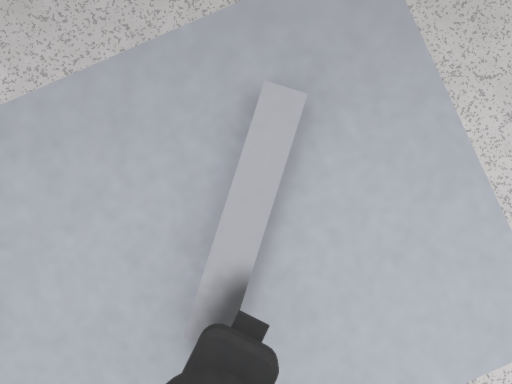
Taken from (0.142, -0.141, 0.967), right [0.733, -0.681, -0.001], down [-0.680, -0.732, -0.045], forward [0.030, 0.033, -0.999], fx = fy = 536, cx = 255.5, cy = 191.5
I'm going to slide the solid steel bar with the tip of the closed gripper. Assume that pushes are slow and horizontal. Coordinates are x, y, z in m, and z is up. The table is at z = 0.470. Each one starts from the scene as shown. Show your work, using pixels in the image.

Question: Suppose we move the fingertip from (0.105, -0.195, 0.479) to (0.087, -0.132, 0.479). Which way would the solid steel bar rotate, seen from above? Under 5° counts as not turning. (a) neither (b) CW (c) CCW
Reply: Center of mass: (246, 214)
Path: (268, 287) to (205, 250)
Looking along the push, its line passes 0.047 m left of the center of mass.
Pushing on the left turns it clockwise.
Answer: b

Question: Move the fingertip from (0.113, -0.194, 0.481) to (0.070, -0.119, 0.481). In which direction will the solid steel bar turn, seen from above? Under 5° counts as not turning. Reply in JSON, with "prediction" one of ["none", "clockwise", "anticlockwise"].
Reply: Center of mass: (246, 214)
Path: (273, 281) to (182, 252)
Looking along the push, its line passes 0.050 m left of the center of mass.
Pushing on the left turns it clockwise.
Answer: {"prediction": "clockwise"}

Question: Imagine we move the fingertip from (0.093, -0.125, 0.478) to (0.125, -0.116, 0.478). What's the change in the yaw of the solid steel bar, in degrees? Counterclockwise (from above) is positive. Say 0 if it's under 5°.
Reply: Center of mass: (246, 214)
Path: (205, 239) to (224, 208)
Looking along the push, its line passes 0.020 m left of the center of mass.
The fingertip meets that side 77° from head-on, so it slides along it, and the force ends up near the center of mass.
Answer: 0
